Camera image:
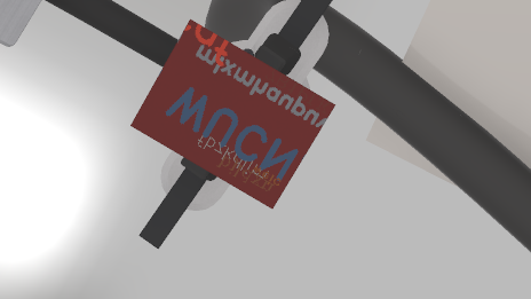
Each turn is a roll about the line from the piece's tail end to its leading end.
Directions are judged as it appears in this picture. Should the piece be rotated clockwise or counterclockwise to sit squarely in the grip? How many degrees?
5 degrees clockwise
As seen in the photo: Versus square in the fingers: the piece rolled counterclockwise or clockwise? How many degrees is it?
5 degrees counterclockwise
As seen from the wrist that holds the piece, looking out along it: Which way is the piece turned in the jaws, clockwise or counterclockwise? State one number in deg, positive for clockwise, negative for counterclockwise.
5
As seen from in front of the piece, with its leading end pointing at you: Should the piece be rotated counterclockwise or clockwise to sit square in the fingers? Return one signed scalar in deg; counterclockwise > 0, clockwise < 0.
-5
